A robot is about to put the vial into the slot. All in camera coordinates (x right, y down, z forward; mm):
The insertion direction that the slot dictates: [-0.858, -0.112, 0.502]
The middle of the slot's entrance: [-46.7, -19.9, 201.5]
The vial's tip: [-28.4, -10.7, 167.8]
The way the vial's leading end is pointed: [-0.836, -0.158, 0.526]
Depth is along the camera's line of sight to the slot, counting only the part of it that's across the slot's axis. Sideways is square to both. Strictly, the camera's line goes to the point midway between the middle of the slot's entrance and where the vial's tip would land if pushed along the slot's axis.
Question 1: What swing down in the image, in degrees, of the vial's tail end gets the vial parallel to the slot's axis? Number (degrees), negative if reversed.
-3
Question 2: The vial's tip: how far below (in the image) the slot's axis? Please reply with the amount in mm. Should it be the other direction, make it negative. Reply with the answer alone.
5
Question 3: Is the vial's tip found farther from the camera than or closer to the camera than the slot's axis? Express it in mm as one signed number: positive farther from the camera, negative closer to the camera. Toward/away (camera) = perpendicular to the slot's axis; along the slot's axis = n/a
-20
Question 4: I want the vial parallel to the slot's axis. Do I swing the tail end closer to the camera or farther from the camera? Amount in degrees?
Farther, 2°
